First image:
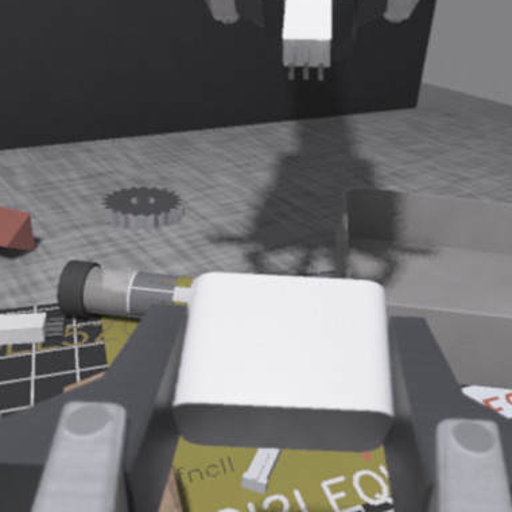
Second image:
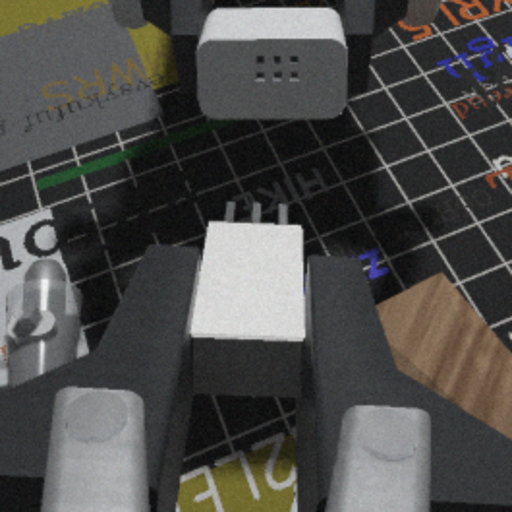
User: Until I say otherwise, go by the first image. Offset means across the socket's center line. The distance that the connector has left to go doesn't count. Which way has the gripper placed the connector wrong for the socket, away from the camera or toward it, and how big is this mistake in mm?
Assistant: Toward the camera, 1.9 mm.
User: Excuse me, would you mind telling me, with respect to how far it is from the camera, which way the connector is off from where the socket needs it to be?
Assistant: Too near the camera
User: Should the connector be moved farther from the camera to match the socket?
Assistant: Yes
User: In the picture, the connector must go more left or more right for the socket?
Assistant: More left
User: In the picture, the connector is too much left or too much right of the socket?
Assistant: Too much right
